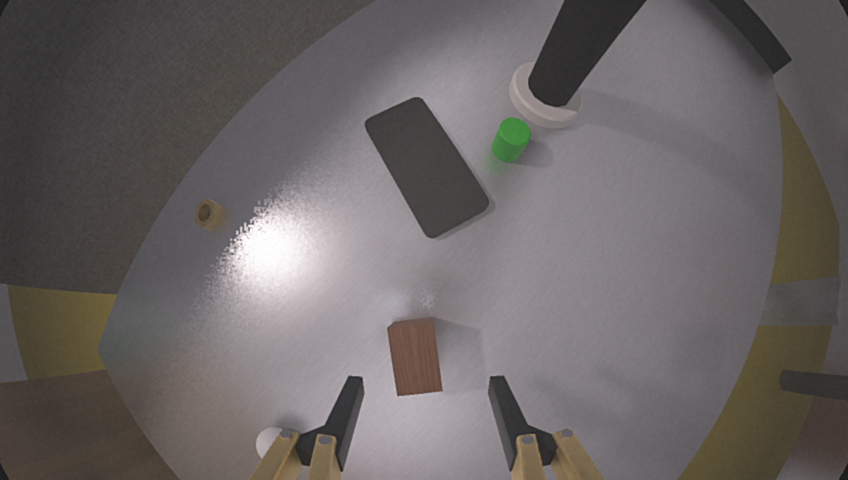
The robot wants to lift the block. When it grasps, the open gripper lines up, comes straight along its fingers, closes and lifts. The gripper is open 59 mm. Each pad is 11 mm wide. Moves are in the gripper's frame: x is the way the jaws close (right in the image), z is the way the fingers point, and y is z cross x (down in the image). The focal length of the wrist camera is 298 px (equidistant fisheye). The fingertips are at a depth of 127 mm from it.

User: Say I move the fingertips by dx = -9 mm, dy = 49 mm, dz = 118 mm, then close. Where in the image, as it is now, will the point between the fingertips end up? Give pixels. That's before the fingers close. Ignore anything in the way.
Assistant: [416, 348]

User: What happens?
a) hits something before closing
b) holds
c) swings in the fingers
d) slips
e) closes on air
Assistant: b

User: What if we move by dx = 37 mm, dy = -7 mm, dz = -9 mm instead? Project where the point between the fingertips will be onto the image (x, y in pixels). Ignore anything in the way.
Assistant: [509, 384]

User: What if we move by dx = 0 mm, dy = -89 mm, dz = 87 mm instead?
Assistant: [425, 187]
